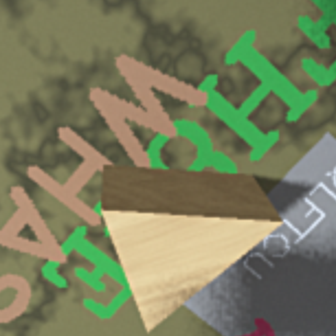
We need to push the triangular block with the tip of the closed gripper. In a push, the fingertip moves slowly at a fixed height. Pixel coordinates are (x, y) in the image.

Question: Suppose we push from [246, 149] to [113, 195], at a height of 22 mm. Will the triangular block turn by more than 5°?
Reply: Yes
